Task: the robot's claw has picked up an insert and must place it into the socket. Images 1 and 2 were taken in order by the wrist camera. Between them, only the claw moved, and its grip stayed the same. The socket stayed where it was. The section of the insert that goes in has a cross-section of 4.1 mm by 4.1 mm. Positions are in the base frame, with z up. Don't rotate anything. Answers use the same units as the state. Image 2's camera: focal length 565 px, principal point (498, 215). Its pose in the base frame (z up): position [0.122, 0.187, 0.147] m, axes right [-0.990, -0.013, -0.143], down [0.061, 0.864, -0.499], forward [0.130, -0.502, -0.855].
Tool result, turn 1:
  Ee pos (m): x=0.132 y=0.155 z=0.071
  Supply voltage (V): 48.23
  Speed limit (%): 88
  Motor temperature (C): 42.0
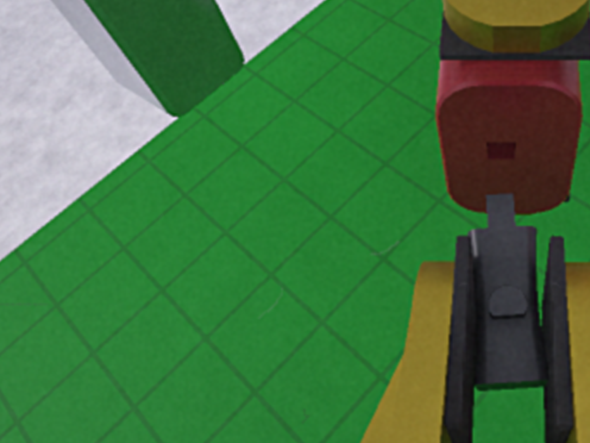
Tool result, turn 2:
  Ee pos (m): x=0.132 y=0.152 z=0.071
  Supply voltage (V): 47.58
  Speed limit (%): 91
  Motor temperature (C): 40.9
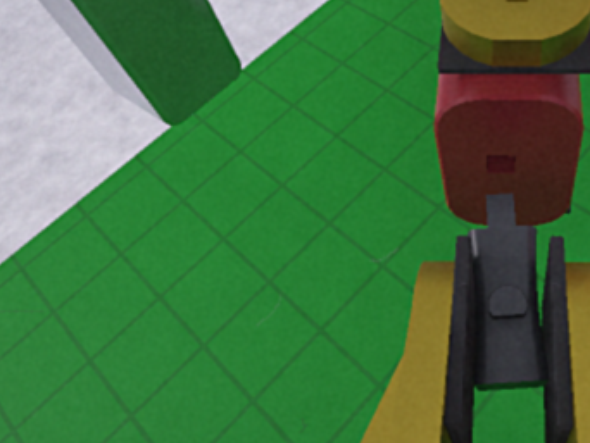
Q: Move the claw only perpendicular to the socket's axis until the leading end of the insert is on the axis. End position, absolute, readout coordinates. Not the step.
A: x=0.132 y=0.152 z=0.070

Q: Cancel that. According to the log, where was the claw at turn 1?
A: x=0.132 y=0.155 z=0.071
